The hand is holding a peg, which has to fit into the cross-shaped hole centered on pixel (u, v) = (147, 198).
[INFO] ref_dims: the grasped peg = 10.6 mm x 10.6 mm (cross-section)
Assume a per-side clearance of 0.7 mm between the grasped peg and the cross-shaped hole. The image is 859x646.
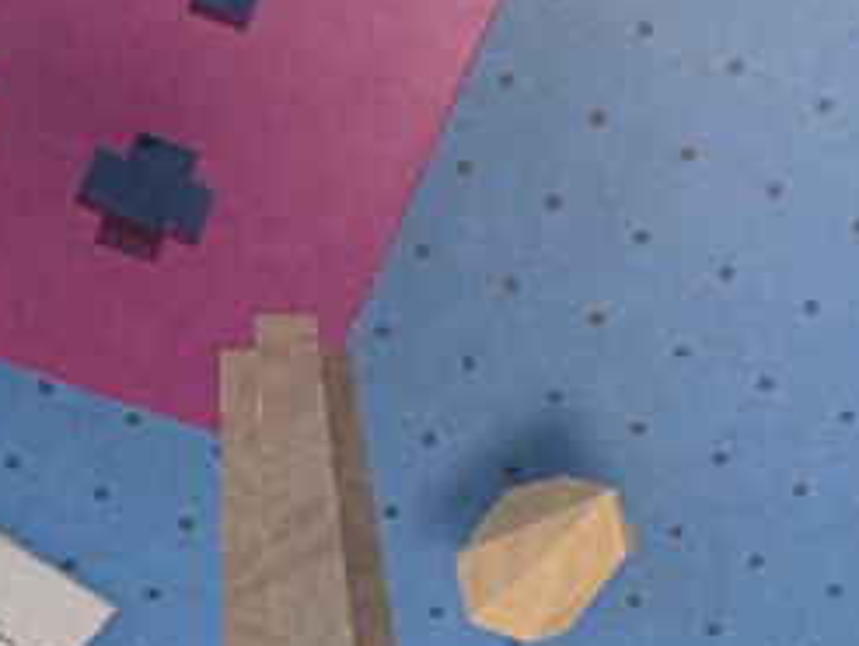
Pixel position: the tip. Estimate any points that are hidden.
[285, 374]
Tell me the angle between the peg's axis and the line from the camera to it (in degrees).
24°
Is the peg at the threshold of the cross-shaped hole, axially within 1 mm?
no
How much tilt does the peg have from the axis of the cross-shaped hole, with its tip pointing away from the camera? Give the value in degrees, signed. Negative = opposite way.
5
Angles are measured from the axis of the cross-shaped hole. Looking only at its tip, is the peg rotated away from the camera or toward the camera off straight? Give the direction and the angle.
Away from the camera, 5°
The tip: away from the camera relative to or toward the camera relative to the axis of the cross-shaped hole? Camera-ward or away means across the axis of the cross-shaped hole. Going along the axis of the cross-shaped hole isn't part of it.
away
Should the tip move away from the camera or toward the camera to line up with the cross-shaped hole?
toward
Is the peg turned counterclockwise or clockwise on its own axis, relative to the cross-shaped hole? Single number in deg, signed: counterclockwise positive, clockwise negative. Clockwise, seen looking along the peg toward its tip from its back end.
22
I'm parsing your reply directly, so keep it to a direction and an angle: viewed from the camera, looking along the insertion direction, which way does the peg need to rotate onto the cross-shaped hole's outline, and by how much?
clockwise 22°
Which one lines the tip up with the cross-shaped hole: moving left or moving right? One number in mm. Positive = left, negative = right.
12.9
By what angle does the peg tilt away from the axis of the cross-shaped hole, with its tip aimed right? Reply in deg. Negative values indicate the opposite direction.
-1
